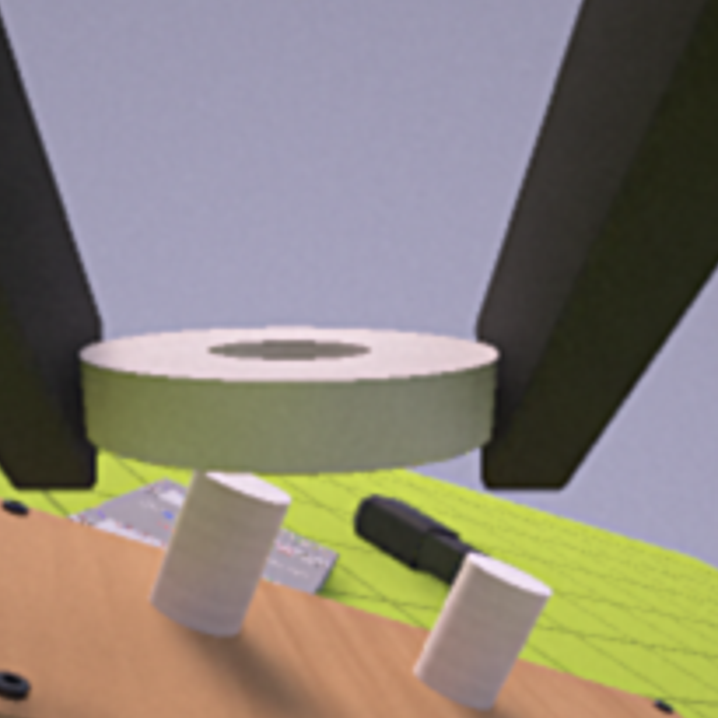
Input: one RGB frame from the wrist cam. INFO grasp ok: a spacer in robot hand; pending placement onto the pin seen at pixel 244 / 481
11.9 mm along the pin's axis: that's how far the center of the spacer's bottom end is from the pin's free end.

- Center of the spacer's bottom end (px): (289, 429)
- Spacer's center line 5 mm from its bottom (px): (289, 380)
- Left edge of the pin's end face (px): (196, 462)
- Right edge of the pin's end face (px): (291, 501)
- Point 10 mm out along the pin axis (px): (270, 410)
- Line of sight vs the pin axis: 80 degrees
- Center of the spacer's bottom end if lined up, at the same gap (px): (276, 396)
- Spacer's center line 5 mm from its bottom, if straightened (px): (307, 383)
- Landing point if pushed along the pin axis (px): (249, 533)

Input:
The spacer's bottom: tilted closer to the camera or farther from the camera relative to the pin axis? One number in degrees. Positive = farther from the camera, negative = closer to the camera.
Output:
4

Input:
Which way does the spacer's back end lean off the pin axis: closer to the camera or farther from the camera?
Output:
Closer

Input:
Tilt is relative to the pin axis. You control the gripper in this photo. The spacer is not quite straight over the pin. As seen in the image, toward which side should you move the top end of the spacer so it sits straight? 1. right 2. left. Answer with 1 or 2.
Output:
1

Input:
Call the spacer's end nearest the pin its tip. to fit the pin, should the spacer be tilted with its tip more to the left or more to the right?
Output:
left

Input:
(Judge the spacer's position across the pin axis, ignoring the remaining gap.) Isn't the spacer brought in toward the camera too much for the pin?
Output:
Yes

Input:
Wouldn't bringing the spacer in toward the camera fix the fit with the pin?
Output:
No

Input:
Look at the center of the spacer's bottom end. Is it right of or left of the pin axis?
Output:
Right

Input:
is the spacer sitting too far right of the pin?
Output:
yes
